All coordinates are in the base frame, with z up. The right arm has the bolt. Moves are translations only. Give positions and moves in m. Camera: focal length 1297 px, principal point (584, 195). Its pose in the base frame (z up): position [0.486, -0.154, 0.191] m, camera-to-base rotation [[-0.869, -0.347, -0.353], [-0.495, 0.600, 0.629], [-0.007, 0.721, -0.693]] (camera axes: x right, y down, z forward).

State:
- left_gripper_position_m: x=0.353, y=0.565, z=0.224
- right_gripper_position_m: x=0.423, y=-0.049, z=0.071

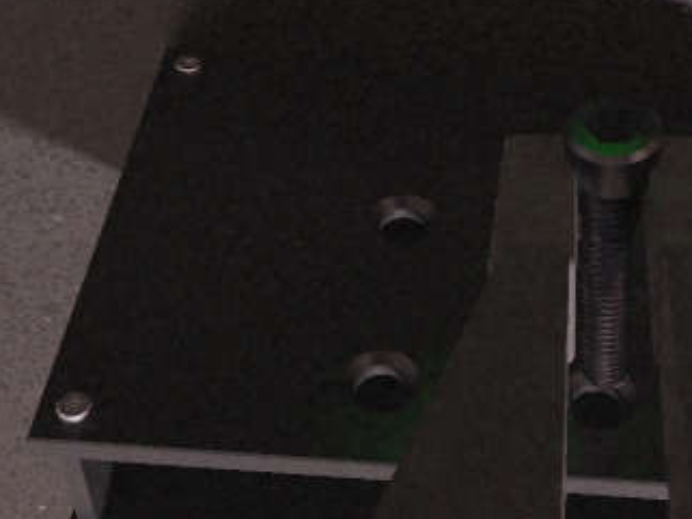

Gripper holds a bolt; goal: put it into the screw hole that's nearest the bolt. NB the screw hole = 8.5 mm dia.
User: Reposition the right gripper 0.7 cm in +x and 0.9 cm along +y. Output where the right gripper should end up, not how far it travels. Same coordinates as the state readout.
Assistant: x=0.430, y=-0.040, z=0.071
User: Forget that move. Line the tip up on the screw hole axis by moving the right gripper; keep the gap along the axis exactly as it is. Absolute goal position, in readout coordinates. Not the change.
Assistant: x=0.423, y=-0.049, z=0.071
